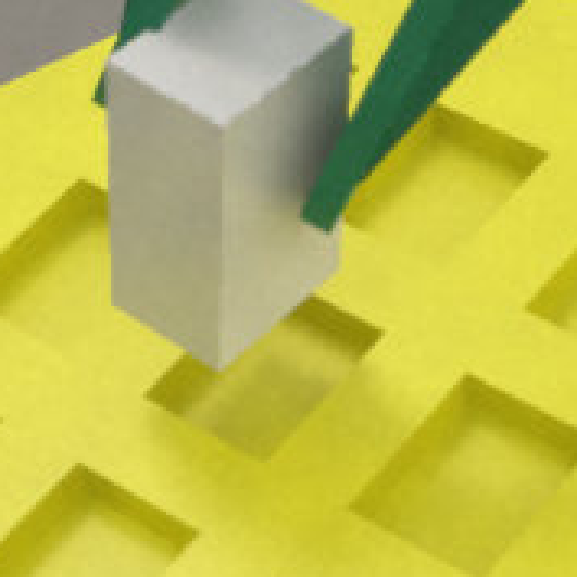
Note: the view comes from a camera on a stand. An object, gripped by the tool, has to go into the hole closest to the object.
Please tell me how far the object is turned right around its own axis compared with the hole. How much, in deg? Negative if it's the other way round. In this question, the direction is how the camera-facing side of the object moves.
-2

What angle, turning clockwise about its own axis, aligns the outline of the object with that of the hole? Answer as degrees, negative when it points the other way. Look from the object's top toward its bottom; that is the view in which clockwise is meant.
-2

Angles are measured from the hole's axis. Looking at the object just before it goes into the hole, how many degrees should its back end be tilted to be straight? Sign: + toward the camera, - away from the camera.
+2°

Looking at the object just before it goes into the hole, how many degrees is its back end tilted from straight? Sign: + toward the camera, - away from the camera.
-2°

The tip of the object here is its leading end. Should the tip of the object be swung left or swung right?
It should be swung right.

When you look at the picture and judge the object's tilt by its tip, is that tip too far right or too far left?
The tip is too far left.

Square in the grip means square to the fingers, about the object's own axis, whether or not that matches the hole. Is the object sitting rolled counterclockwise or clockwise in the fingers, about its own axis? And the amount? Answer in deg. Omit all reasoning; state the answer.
clockwise, 16°

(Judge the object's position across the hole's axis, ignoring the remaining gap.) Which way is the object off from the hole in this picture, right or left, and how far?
Left, 3.3 mm
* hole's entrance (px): [264, 363]
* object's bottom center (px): [226, 288]
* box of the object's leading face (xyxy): [111, 208, 339, 373]
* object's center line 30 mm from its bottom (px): [229, 107]
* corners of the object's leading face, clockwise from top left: [111, 306], [232, 208], [339, 270], [219, 373]
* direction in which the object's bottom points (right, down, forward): [-0.04, 0.72, 0.69]
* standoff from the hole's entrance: 12.0 mm
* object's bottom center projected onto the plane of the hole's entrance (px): [236, 350]
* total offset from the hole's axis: 4.5 mm
